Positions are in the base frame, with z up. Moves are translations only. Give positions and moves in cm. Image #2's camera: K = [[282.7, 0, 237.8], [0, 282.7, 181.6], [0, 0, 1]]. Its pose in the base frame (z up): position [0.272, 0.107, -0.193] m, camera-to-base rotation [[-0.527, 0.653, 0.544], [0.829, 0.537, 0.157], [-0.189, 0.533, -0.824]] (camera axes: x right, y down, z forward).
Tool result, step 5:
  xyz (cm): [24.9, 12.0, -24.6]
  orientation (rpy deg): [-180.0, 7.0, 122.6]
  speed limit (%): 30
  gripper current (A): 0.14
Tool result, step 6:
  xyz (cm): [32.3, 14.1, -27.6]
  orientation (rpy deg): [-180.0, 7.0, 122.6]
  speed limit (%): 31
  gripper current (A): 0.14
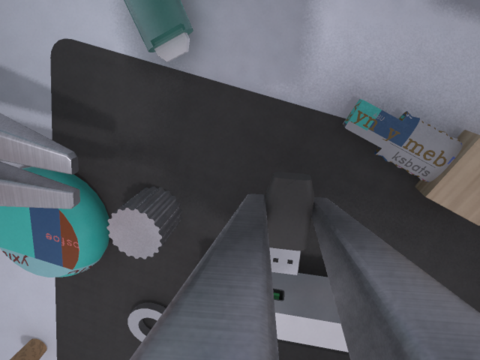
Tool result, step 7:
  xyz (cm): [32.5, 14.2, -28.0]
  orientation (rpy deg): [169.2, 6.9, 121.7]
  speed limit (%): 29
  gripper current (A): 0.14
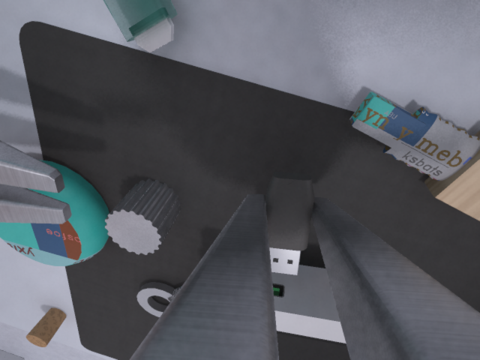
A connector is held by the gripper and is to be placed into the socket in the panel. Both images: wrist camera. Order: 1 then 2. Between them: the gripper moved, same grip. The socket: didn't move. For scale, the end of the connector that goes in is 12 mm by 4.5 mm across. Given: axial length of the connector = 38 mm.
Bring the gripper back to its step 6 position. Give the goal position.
[32.3, 14.1, -27.6]

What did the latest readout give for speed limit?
29%
